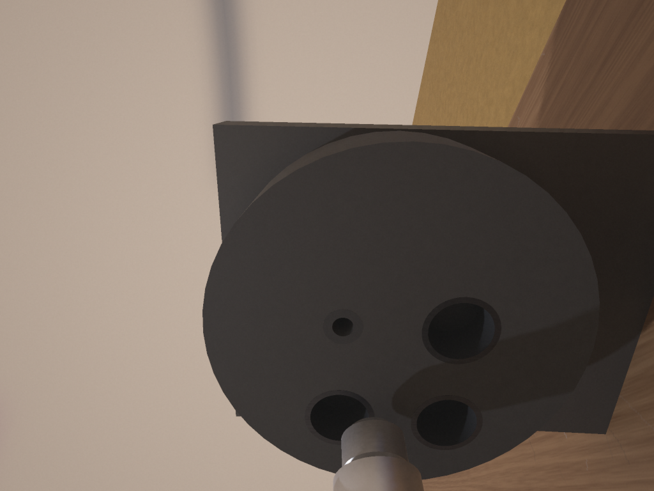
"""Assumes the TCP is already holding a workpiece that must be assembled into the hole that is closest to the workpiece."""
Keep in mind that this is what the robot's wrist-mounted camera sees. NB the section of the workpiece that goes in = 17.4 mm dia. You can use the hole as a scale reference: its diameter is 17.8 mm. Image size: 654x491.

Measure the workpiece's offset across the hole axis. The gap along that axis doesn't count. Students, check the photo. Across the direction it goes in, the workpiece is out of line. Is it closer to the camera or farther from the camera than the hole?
Closer
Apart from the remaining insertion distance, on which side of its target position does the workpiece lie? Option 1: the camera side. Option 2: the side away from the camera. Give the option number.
1
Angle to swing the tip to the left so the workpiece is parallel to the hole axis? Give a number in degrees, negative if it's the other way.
-2
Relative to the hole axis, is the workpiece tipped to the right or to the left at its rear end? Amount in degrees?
right, 2°
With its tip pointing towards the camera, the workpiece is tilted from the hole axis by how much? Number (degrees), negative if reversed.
11
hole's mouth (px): (339, 418)
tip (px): (371, 430)
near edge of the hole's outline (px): (338, 394)
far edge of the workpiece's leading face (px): (371, 443)
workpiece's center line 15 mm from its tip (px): (377, 485)
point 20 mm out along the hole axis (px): (338, 477)
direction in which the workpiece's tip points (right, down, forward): [0.00, -0.53, 0.85]
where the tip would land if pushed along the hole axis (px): (370, 411)
